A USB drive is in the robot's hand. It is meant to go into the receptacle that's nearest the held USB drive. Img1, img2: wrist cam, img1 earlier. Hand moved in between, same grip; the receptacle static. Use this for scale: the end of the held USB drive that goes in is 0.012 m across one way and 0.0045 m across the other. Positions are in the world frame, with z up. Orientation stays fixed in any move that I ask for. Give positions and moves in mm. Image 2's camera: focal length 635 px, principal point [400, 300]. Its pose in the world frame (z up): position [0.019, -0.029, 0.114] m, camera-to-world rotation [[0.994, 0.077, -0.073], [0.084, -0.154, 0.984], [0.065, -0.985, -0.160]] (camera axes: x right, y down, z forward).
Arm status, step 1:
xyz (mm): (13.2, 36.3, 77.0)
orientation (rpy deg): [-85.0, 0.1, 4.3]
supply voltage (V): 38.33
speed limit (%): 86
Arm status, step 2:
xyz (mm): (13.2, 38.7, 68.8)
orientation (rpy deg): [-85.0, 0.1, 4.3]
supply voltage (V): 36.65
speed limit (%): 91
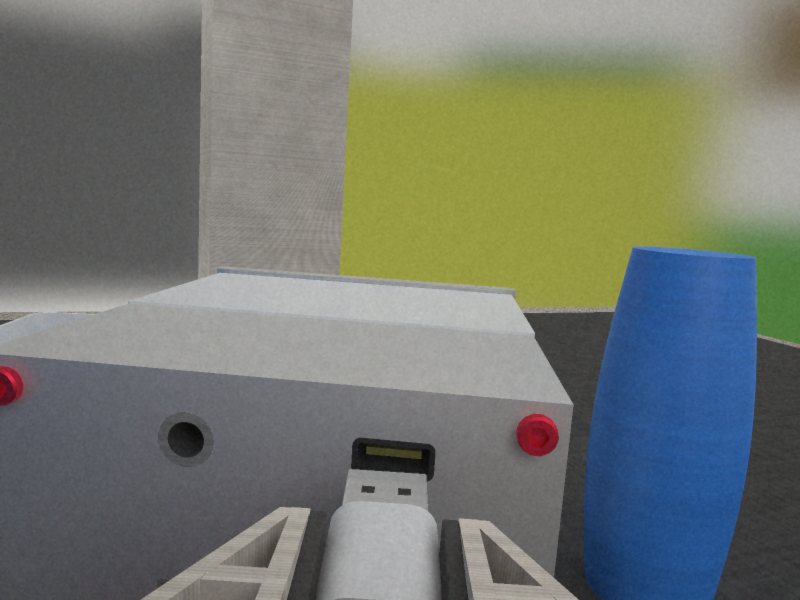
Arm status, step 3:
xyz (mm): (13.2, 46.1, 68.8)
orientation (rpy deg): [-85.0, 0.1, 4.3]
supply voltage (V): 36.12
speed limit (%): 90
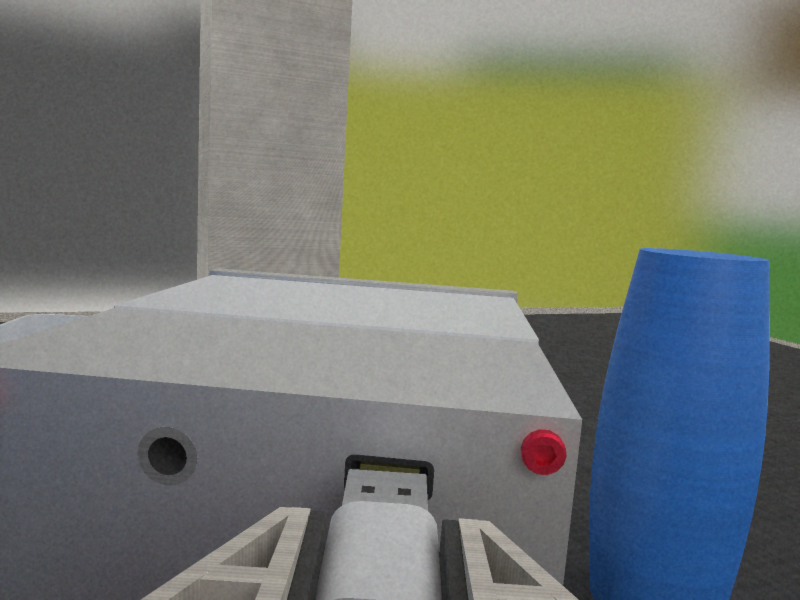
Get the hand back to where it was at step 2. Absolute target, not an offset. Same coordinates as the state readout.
(13.2, 38.7, 68.8)
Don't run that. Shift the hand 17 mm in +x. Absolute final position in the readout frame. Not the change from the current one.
(30.2, 46.1, 68.8)
